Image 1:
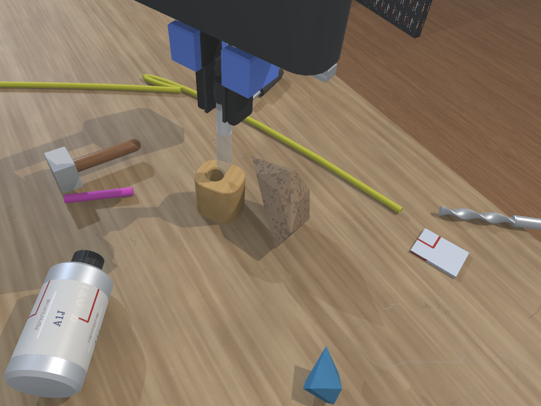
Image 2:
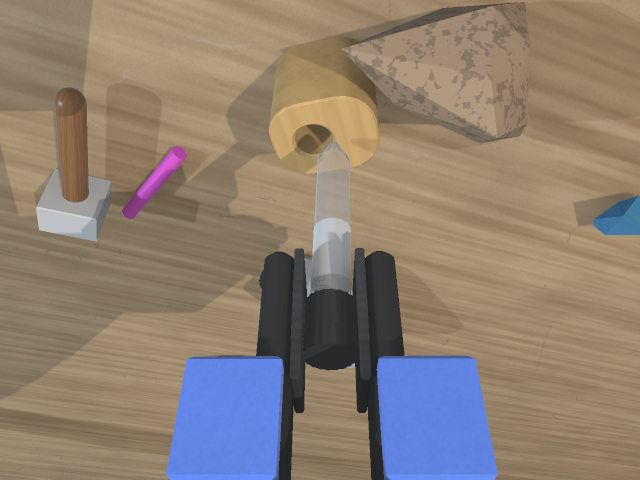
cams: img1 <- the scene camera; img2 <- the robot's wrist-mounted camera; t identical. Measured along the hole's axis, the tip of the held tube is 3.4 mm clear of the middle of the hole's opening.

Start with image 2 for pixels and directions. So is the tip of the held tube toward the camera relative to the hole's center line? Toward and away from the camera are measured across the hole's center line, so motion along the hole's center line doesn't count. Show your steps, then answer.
Image 2: tip at (334, 144), hole at (313, 141)
Image 1: tip at (224, 172), hole at (215, 174)
Let g be the gap along the axis, d the offset away from image 2's camera, and s the offset to the right in image 2
s ≈ 5.8 mm
In image 2 it looks 0.5 mm out along the axis: 0.65 g + 0.76 d - 0.02 s = 0.5
In image 1 it looks 0.7 mm out along the axis: 0.7 g - 0.52 d - 0.49 s = 0.7
Solving: g = 3.5 mm, d = -2.2 mm
Final answer: yes
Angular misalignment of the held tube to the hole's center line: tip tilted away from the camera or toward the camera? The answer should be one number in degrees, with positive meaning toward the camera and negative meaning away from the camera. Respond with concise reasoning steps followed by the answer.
Tip at (334, 144)
50 mm back along its center line: (331, 287)
If it were straight, that would be at (335, 292)
The difference has a component of 4.8 px toward the camera
At about 2.48 px/mm, that's 4.8 / 2.48 = 1.9 mm
Its rear end leans asin(1.9 / 50) = 2° that way, so its tip points away from the camera
Final answer: -2
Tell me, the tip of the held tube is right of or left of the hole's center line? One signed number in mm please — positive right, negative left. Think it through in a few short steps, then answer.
Tip at (334, 144), hole at (313, 141)
Gap along the axis ≈ 3.4 mm
Pushed straight in, it lands at (333, 136)
Its miss has a component of 20.1 px right
Scale that way ≈ 3.44 px/mm
Offset = 20.1 / 3.44 = 5.8 mm
Final answer: 5.8
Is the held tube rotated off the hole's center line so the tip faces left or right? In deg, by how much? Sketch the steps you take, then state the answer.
Tip at (334, 144)
50 mm back along its center line: (331, 287)
If it were straight, that would be at (335, 292)
The difference has a component of 4.4 px left
At about 4.49 px/mm, that's 4.4 / 4.49 = 1.0 mm
Its rear end leans asin(1.0 / 50) = 1° that way, so its tip points right
Final answer: 1 degree right
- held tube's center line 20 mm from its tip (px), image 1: (224, 148)
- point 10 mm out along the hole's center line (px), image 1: (214, 162)
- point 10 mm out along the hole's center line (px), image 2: (313, 165)
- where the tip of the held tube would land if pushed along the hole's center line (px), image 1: (224, 176)
